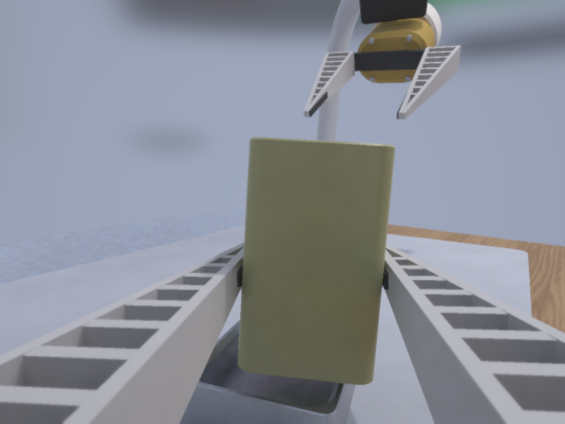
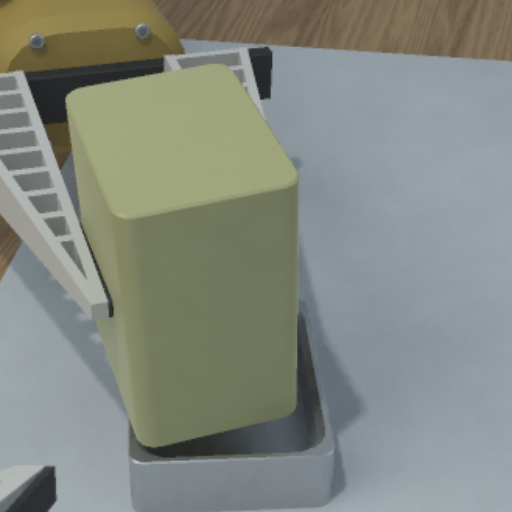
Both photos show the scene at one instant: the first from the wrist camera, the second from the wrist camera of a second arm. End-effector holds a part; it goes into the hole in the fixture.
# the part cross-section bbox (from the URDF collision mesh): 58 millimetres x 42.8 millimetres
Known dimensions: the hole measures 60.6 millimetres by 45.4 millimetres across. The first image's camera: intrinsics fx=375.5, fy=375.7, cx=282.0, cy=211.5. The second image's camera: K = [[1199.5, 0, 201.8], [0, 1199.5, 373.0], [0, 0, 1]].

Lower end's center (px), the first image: (306, 338)
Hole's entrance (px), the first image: (284, 344)
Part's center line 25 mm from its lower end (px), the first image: (311, 273)
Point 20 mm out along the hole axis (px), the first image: (285, 295)
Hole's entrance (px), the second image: (224, 373)
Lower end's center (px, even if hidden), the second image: (191, 360)
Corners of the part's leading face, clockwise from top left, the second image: (94, 313), (233, 283), (298, 413), (142, 450)
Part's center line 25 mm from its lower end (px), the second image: (186, 289)
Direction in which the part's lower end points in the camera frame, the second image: [0.04, 0.73, 0.68]
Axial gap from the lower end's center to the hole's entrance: 4.6 mm
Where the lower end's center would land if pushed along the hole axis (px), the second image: (191, 373)
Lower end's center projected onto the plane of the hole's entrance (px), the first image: (306, 349)
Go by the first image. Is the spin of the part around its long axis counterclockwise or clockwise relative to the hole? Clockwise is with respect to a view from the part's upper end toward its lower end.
Counterclockwise
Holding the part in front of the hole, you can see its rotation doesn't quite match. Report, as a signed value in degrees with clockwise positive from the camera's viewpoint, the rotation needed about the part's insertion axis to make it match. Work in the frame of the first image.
+13 degrees
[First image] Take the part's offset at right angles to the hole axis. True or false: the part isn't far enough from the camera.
True
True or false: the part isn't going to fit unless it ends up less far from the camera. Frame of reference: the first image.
False
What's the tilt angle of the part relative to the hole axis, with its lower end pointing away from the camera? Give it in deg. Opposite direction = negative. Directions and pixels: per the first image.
-3
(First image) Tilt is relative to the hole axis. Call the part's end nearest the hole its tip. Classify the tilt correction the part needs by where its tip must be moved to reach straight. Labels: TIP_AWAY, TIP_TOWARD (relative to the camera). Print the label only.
TIP_AWAY
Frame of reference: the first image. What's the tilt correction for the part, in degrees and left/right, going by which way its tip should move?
3° right
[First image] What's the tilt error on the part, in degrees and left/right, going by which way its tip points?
3° left
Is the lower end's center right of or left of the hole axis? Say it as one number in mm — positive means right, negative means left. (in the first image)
8.5
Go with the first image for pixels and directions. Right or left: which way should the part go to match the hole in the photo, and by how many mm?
Left, 8.5 mm
